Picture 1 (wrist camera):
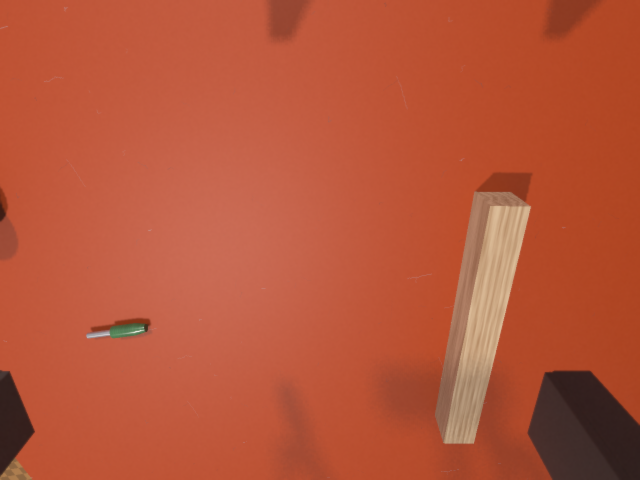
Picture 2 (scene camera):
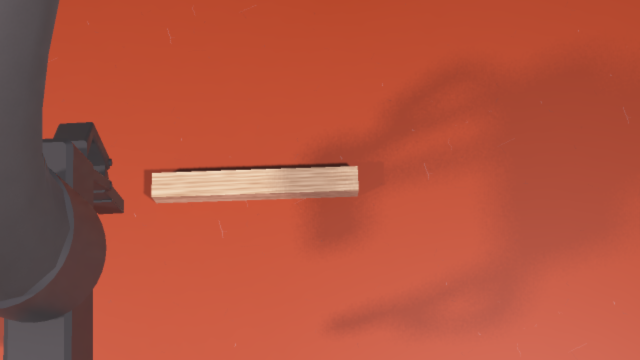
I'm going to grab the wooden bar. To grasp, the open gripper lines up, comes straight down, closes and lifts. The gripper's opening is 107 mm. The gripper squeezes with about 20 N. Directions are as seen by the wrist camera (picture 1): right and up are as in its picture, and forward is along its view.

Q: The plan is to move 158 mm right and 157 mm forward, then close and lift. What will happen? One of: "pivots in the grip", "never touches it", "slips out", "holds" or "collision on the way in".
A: collision on the way in

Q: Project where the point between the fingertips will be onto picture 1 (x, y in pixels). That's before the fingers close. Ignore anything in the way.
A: (569, 296)
